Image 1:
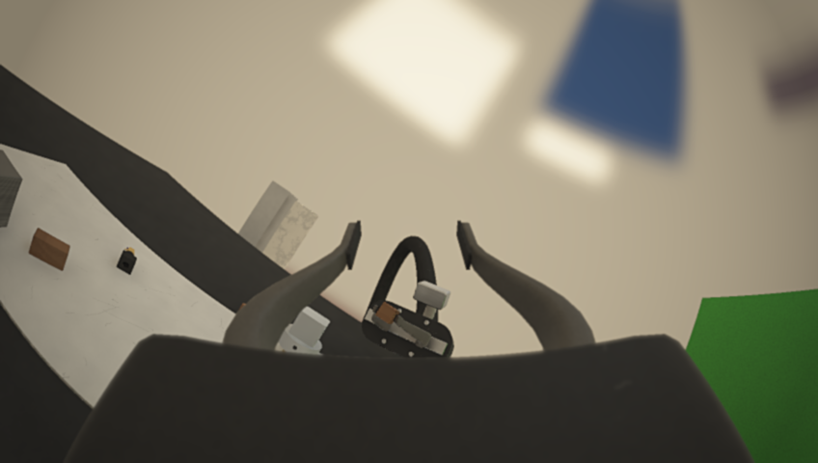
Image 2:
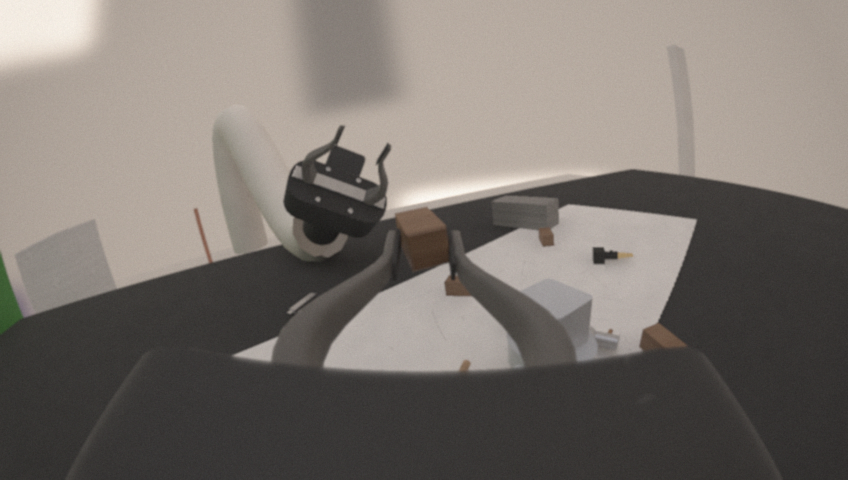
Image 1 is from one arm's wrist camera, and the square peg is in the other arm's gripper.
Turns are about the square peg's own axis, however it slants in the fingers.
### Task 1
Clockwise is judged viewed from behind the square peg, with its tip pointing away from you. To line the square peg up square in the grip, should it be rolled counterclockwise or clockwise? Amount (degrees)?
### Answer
clockwise, 9°
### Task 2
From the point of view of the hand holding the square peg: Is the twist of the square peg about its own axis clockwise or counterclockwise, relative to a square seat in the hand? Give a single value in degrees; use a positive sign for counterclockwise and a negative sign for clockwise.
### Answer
9
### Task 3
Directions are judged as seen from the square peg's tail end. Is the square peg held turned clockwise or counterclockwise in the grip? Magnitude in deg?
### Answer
counterclockwise, 9°
